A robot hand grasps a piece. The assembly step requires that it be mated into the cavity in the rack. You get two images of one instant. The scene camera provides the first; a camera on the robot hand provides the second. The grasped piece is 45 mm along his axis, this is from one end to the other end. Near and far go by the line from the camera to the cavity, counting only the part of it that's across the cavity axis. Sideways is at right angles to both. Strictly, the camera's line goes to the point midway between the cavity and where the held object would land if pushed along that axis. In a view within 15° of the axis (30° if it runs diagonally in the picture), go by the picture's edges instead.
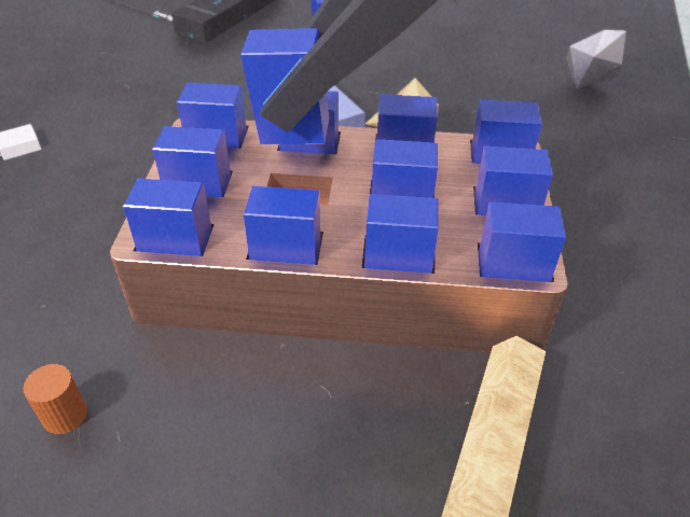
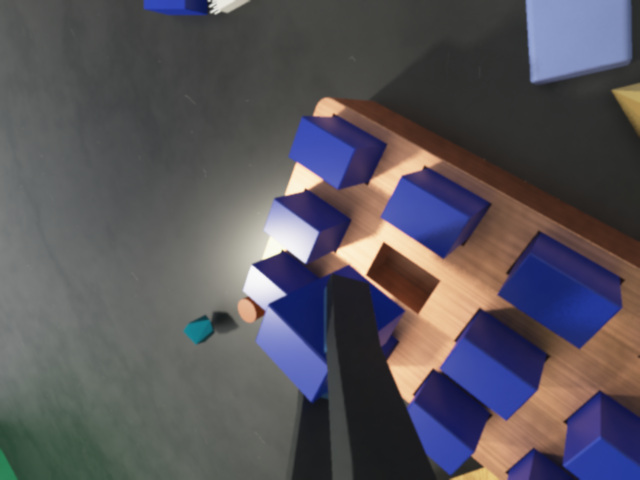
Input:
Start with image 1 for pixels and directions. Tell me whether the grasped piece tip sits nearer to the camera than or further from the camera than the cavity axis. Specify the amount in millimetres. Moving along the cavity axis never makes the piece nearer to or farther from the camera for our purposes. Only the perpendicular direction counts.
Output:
further, 0.2 mm
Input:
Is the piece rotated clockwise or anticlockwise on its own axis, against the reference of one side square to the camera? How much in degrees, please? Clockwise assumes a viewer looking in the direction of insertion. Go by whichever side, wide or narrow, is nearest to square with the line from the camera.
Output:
clockwise, 14 deg
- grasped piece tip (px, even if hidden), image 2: (368, 302)
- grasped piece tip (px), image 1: (295, 131)
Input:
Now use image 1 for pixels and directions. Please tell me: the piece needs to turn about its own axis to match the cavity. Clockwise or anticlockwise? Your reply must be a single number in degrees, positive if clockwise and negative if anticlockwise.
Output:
0
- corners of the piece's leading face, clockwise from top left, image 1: (268, 120), (328, 119), (323, 144), (261, 144)
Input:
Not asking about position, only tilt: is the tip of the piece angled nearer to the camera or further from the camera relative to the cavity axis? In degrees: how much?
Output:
further, 3 deg
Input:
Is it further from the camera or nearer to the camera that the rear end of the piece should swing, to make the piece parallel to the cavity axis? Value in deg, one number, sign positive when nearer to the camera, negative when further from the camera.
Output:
-3
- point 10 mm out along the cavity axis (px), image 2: (391, 284)
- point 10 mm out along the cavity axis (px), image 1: (297, 172)
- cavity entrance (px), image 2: (400, 277)
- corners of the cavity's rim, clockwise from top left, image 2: (383, 241), (440, 280), (418, 314), (365, 275)
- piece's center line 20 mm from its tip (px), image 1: (289, 94)
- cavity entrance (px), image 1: (298, 188)
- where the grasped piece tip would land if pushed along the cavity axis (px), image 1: (298, 188)
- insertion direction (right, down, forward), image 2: [0.57, -0.24, 0.79]
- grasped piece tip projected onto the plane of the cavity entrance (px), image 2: (400, 277)
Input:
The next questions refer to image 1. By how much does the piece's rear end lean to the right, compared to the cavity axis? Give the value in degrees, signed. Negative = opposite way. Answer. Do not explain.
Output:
-5
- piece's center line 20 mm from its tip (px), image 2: (337, 322)
